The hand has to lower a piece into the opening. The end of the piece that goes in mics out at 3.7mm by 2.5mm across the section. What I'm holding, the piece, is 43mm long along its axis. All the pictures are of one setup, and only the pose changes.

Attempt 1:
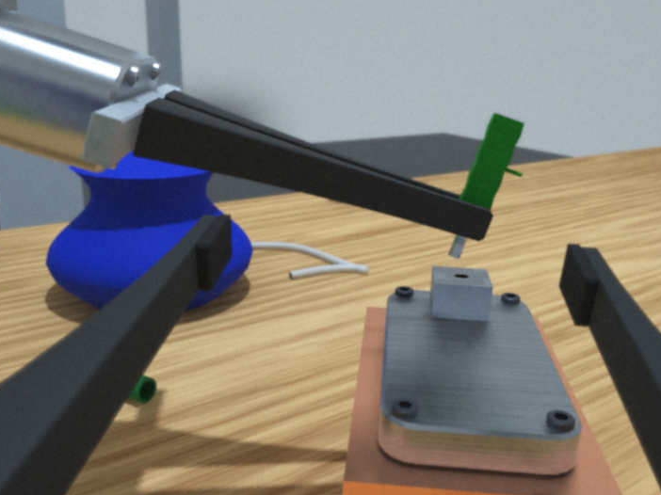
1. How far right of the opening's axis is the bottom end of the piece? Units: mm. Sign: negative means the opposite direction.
-2.8
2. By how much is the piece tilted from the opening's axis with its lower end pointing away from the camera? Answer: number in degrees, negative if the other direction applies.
-6
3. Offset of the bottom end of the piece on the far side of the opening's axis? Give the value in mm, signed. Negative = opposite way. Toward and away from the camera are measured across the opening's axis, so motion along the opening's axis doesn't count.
-0.7
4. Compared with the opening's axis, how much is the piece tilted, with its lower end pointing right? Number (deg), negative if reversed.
-16

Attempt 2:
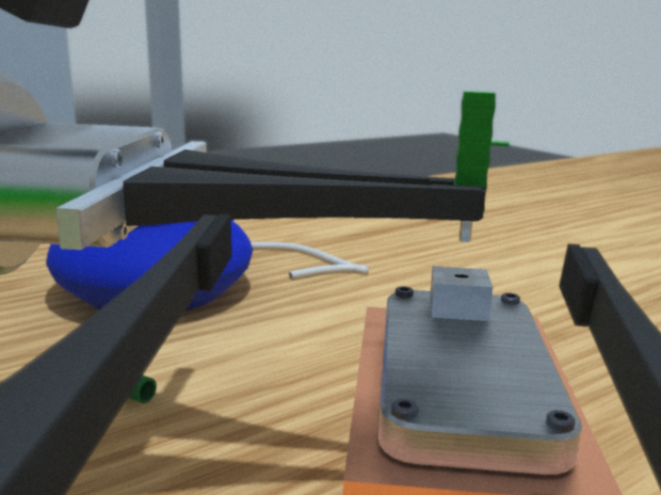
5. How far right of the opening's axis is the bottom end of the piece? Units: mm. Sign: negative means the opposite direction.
0.0
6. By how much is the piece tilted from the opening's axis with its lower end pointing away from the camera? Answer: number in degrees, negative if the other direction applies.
0
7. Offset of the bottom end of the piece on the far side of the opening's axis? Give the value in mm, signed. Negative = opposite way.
0.0
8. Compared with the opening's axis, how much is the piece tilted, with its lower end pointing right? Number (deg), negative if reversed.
0

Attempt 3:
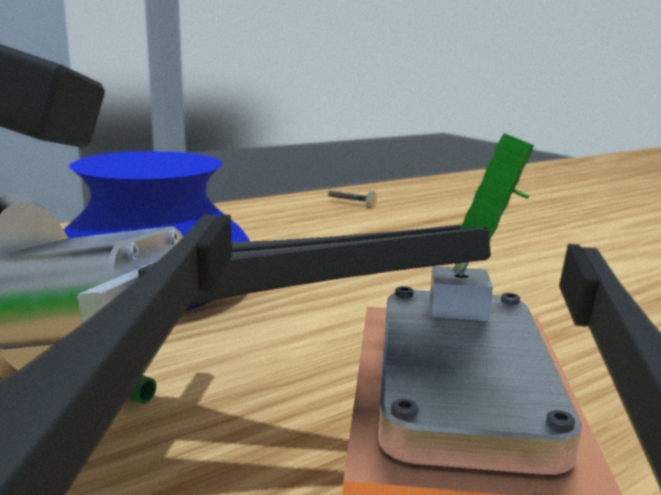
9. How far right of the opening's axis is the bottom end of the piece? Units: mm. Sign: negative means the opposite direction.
-1.2
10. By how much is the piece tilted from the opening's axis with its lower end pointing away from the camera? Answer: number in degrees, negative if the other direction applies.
-6
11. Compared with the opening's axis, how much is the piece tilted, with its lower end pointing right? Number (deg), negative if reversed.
-18

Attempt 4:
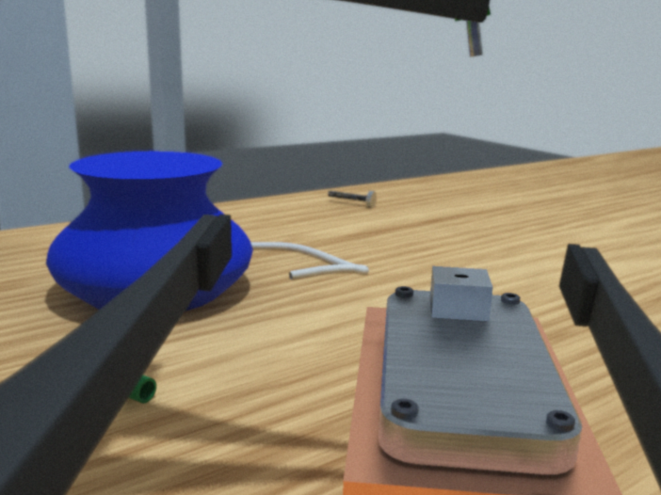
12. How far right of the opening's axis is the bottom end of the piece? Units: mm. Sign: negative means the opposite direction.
-1.8
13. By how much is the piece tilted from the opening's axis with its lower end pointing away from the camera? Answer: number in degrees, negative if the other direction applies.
0
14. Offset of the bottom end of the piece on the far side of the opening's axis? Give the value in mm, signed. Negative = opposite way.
0.6
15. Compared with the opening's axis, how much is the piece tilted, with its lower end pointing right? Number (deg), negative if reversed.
11

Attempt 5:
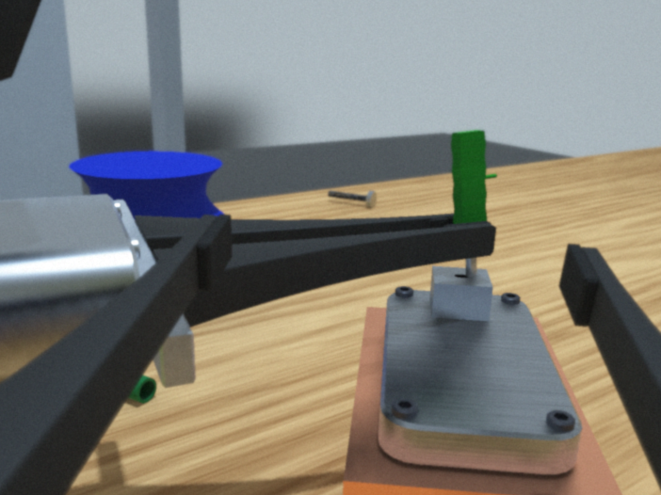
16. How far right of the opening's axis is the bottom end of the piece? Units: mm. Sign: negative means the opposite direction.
3.0
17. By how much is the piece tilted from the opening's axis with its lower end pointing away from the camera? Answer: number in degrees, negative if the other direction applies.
-3
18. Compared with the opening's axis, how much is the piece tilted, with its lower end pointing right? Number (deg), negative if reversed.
7

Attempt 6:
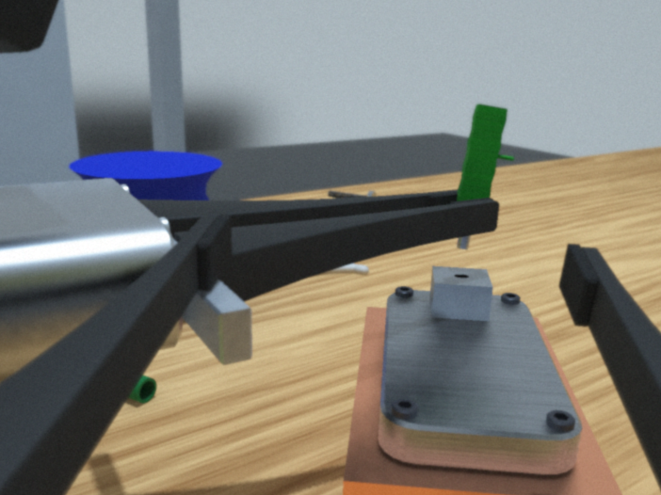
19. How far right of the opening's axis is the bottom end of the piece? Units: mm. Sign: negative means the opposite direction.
-0.6
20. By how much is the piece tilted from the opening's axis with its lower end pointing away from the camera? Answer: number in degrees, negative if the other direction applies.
-10
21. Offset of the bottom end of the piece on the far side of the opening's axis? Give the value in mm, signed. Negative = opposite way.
4.6
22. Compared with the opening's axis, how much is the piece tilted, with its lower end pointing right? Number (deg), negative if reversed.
-6

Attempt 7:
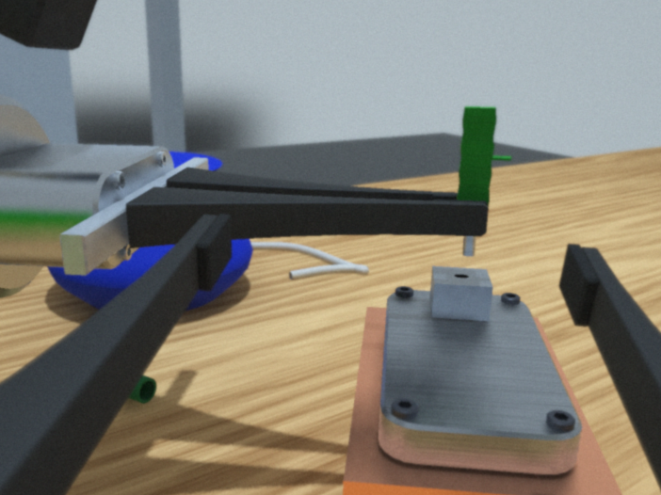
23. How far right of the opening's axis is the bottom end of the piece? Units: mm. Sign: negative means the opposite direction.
1.5
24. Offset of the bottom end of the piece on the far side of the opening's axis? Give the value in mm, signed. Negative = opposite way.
-1.3
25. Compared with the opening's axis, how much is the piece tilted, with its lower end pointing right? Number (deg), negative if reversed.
1

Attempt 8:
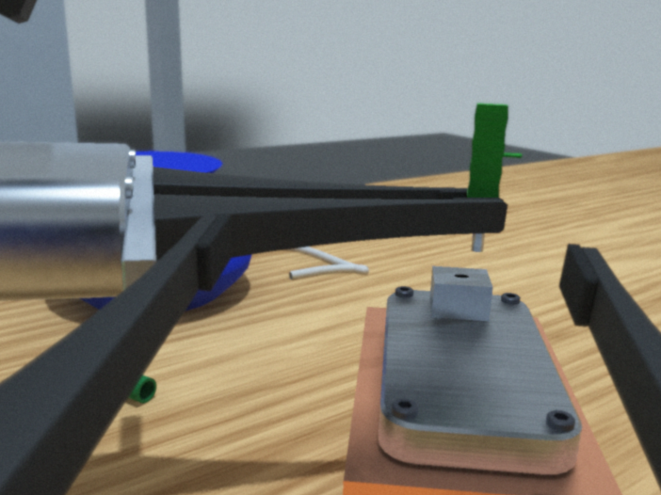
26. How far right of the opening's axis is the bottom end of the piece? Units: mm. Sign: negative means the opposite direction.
3.9
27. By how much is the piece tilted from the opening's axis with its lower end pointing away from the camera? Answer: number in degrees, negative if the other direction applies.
0
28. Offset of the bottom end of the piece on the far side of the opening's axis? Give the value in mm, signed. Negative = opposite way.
1.4
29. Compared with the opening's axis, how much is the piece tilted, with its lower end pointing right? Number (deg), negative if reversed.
0
